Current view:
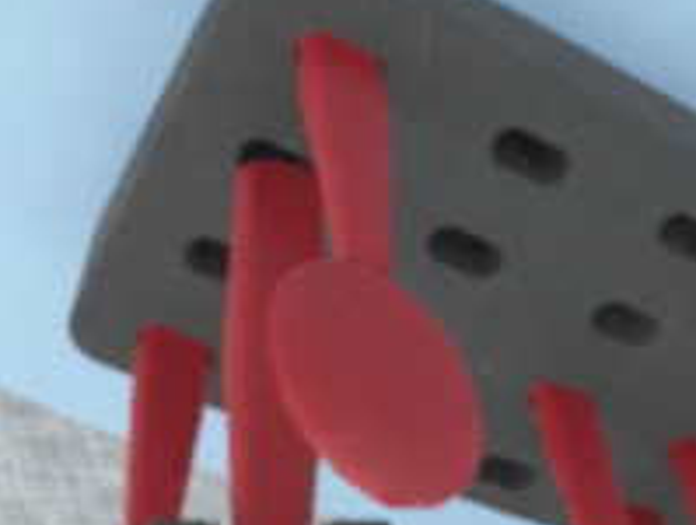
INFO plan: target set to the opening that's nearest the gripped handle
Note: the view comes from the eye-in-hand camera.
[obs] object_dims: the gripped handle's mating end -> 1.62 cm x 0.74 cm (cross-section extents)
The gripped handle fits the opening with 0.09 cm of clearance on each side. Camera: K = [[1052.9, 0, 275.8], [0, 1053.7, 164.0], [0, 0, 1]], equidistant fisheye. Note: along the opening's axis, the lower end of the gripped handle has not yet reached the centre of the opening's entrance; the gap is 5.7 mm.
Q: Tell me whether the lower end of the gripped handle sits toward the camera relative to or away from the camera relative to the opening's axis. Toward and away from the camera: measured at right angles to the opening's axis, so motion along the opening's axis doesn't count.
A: Toward
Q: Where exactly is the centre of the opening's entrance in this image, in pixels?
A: (278, 168)
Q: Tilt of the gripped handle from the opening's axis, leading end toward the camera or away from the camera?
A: Toward
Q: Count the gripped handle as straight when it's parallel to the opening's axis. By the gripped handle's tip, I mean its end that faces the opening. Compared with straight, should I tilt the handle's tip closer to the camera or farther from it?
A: Farther from the camera.
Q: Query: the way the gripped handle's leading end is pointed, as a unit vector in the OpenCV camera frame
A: [0.02, -0.53, 0.85]
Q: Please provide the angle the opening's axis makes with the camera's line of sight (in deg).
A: 28°
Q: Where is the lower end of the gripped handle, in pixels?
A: (280, 173)
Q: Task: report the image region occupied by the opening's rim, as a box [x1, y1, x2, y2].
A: [235, 138, 321, 197]
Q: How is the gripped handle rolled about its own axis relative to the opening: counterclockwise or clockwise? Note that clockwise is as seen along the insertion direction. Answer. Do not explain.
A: Counterclockwise
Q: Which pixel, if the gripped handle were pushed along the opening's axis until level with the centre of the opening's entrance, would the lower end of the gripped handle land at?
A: (280, 159)
